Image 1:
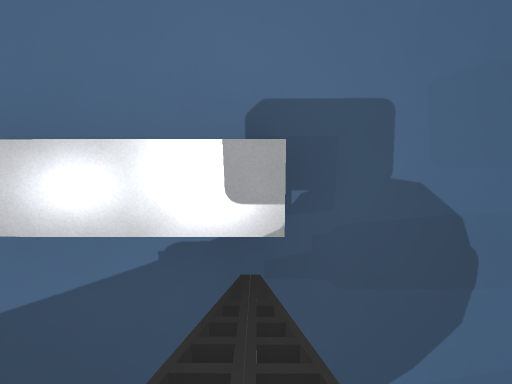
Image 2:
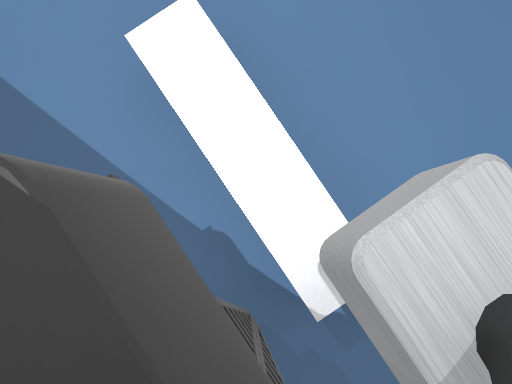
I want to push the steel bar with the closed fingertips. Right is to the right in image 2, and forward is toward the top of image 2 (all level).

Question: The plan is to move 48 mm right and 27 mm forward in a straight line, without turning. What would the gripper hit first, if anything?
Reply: The steel bar
